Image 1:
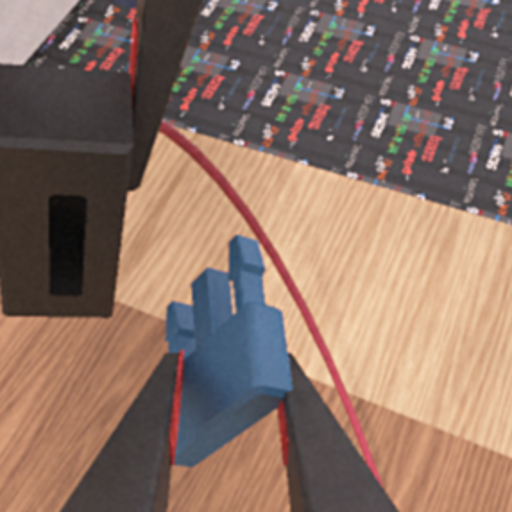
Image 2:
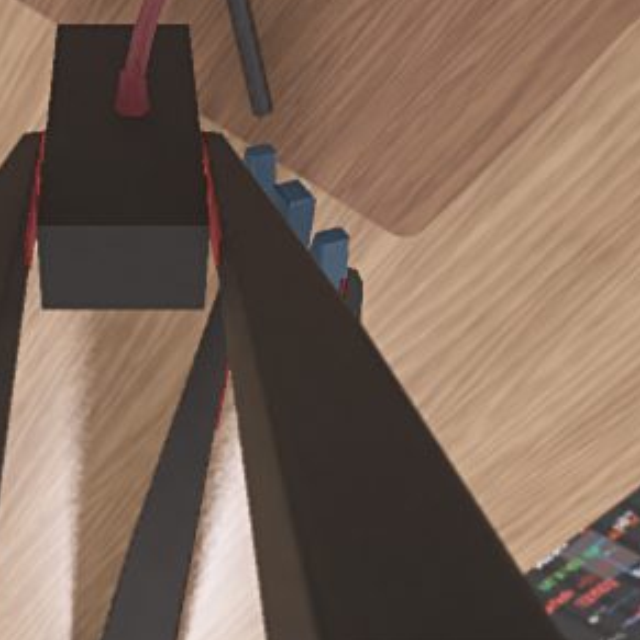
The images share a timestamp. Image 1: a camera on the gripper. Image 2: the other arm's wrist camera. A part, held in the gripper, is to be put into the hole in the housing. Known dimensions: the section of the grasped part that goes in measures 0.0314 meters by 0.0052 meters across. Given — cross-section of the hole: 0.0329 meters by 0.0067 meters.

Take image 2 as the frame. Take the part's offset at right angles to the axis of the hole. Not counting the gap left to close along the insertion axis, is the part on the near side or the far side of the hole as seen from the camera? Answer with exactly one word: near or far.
far
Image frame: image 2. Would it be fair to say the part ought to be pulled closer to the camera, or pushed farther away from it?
pulled
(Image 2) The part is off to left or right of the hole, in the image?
Right
